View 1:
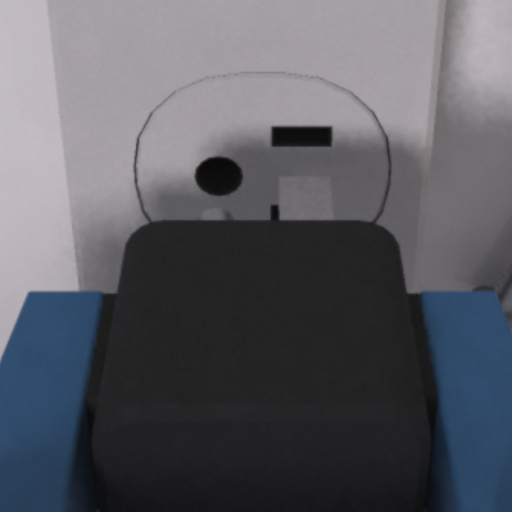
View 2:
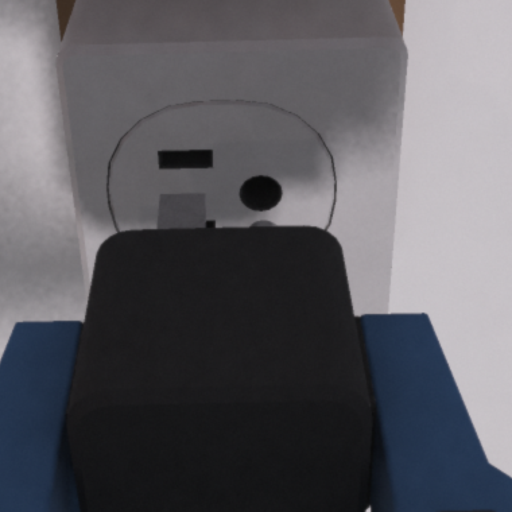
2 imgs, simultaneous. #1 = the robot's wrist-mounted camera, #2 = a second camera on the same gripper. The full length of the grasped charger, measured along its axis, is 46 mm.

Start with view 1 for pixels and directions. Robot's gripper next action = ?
It's lined up and straight, so slide it straight in.
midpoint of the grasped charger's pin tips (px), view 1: (262, 220)
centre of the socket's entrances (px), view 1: (262, 176)
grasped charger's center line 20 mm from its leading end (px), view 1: (262, 331)
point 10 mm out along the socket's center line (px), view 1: (262, 222)
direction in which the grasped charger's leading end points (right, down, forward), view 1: [0.00, -0.51, 0.86]
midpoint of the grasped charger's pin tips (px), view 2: (221, 232)
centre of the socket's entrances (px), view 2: (221, 194)
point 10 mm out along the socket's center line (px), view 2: (221, 233)
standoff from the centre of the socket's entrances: 9.7 mm
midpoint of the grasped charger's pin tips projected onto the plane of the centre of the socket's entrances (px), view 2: (221, 194)
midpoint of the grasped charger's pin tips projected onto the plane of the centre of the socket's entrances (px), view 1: (262, 176)
